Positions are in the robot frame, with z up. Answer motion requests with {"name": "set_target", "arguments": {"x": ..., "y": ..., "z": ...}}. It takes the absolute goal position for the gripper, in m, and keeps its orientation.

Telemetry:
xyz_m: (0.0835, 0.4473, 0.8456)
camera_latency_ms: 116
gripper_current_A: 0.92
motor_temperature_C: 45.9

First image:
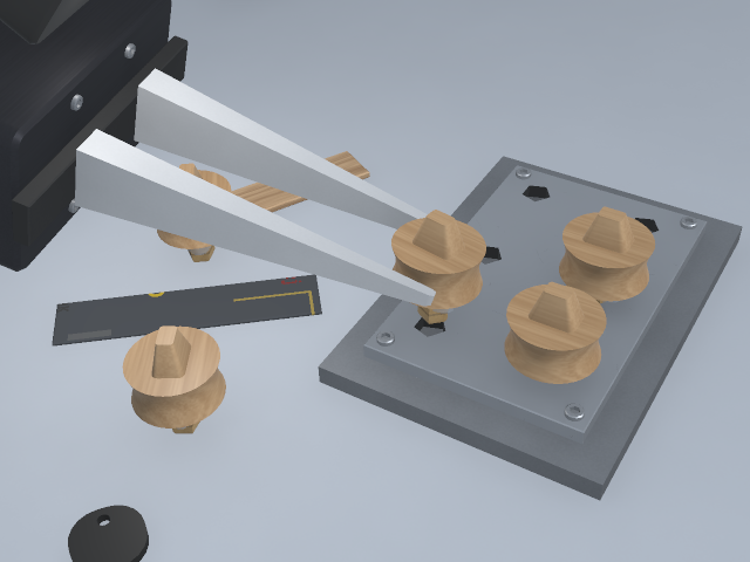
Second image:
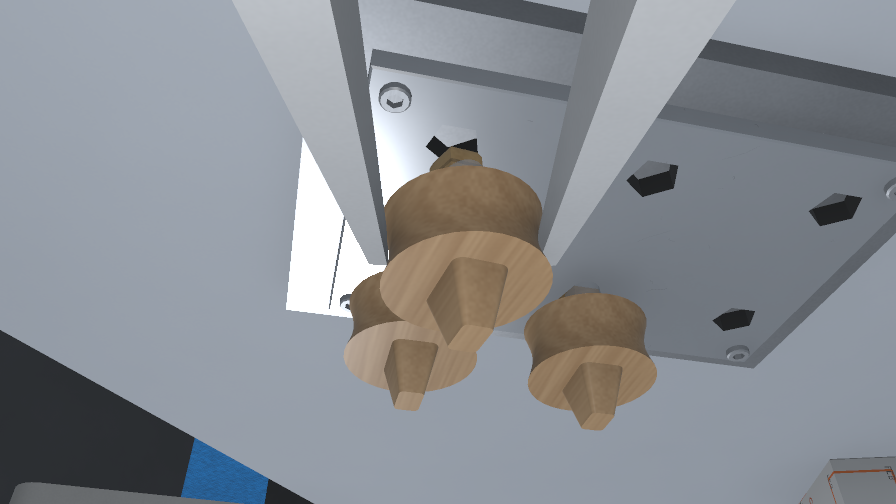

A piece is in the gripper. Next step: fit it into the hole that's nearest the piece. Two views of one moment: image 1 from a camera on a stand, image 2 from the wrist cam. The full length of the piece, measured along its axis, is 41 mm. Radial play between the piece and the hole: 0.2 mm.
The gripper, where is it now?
(0.0835, 0.4473, 0.8456)
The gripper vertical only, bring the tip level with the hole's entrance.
{"name": "set_target", "arguments": {"x": 0.0835, "y": 0.4473, "z": 0.8413}}
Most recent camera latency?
116 ms
